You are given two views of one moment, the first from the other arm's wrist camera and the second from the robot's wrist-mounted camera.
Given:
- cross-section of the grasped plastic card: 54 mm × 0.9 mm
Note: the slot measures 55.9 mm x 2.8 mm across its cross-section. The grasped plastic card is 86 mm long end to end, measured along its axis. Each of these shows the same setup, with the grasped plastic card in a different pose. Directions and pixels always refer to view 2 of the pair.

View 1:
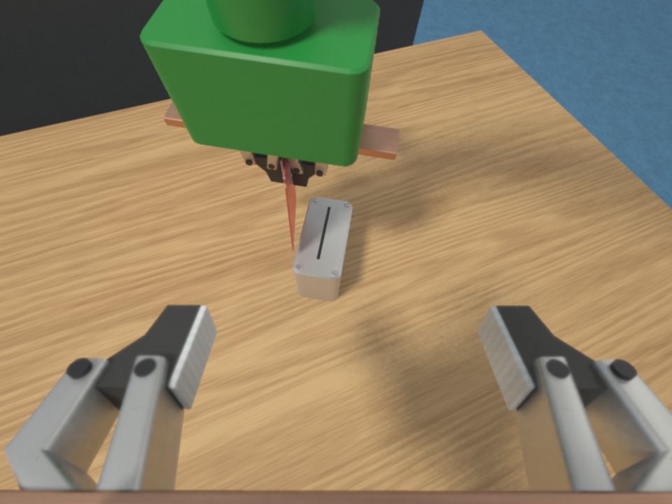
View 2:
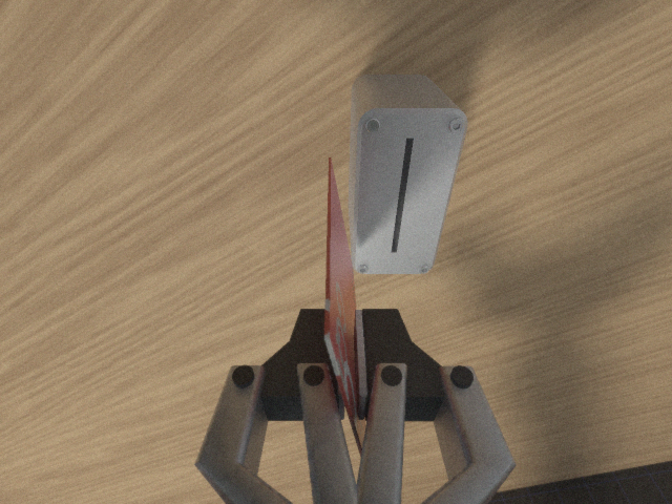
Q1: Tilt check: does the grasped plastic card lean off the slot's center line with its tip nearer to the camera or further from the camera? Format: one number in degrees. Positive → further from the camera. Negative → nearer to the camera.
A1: 3
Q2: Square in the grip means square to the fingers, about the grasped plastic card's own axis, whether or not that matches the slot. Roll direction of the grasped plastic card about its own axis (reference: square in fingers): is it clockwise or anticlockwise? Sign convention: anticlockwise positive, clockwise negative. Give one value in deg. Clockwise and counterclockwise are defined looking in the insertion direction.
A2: 11
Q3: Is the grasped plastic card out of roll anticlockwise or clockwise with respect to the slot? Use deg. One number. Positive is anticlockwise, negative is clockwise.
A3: 11
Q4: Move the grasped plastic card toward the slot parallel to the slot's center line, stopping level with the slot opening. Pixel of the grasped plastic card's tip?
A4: (341, 207)
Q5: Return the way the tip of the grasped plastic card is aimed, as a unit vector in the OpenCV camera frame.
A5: [-0.01, -0.57, 0.82]

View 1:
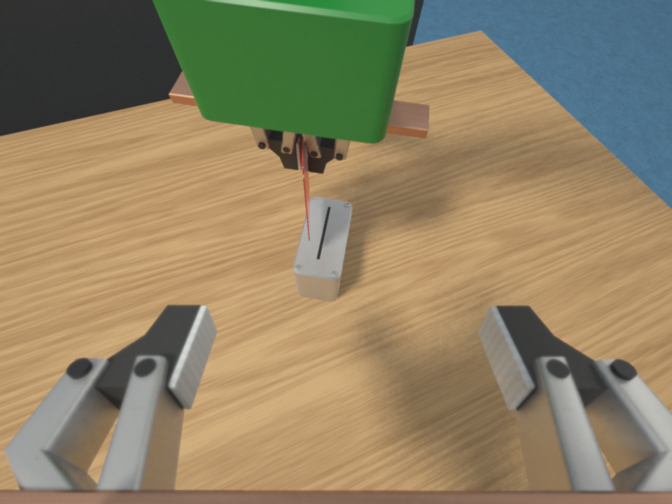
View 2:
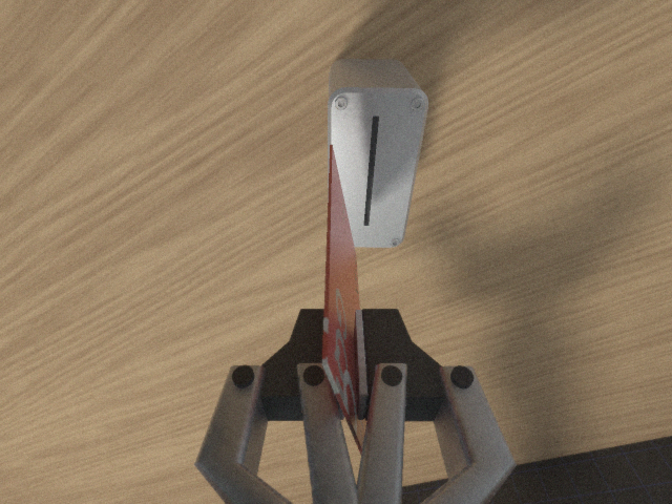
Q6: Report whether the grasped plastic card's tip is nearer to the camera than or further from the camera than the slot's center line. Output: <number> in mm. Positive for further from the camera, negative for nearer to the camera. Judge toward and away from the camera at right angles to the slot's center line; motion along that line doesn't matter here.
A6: -2.5
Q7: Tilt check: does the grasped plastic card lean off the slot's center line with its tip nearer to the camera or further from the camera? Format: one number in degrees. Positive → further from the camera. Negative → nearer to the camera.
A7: -1
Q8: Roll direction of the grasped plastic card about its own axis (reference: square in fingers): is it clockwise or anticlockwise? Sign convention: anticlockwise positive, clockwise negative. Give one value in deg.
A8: 11
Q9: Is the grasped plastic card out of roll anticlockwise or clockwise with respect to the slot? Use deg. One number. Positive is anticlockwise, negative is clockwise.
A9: 12
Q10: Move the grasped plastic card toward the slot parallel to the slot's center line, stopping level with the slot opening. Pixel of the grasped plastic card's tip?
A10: (343, 175)
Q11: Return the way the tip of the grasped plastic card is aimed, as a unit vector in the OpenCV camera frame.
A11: [0.00, -0.66, 0.75]

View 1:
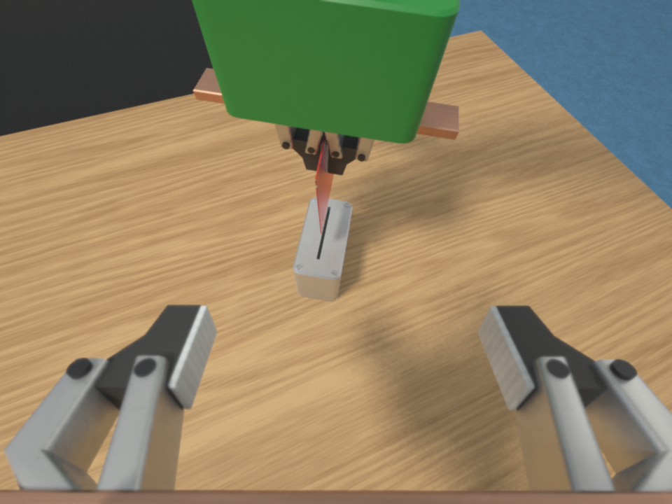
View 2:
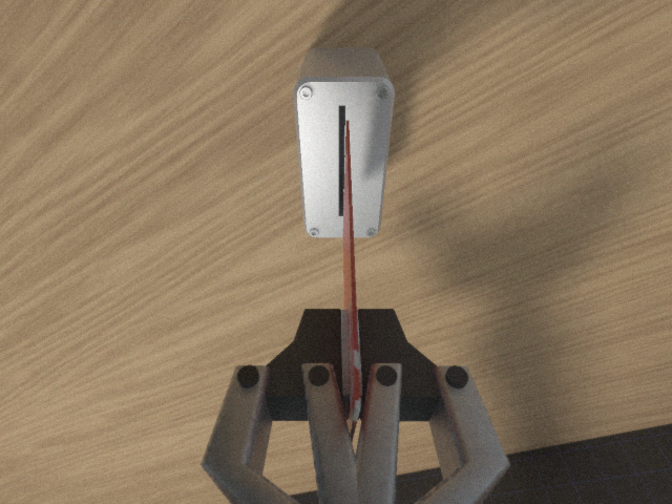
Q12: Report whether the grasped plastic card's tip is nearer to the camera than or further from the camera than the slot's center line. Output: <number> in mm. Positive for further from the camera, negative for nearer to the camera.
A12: -8.4
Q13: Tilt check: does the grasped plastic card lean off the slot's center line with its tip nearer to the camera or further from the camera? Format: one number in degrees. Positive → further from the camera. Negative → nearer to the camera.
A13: -11
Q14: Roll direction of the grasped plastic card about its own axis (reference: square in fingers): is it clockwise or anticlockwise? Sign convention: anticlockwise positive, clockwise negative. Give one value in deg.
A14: 0
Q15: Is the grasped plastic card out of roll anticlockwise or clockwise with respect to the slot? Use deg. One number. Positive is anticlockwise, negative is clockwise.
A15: 0
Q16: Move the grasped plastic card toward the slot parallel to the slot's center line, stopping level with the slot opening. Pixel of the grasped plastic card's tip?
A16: (344, 150)
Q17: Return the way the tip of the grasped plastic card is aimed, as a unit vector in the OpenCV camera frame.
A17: [0.00, -0.78, 0.62]

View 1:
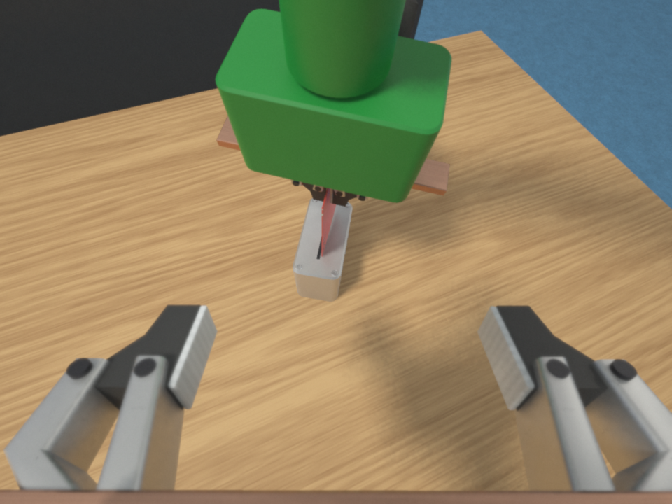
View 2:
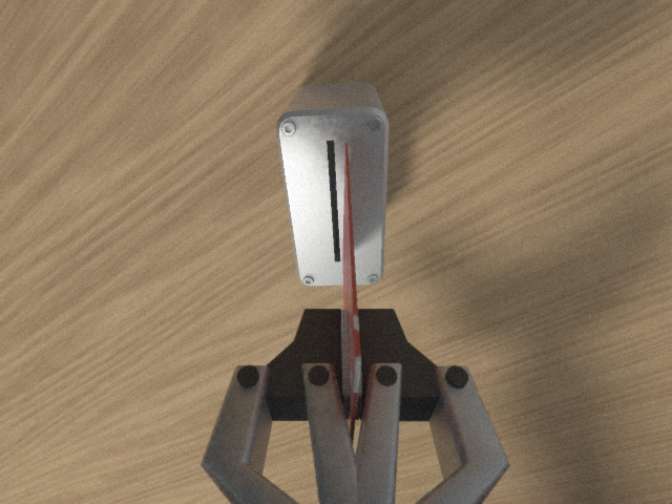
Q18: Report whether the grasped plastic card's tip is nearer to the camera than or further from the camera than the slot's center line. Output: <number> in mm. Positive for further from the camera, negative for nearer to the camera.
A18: -2.2
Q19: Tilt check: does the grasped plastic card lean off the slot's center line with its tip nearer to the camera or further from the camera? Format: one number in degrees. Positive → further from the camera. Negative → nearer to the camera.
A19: -6
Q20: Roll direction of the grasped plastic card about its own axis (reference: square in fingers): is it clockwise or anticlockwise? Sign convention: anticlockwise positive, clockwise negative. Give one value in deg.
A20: 0
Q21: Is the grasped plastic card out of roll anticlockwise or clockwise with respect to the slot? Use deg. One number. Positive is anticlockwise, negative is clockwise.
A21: -3
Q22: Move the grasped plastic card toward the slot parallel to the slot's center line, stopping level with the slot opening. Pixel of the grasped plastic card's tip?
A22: (344, 203)
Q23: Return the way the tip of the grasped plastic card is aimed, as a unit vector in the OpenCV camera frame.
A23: [0.00, -0.66, 0.75]
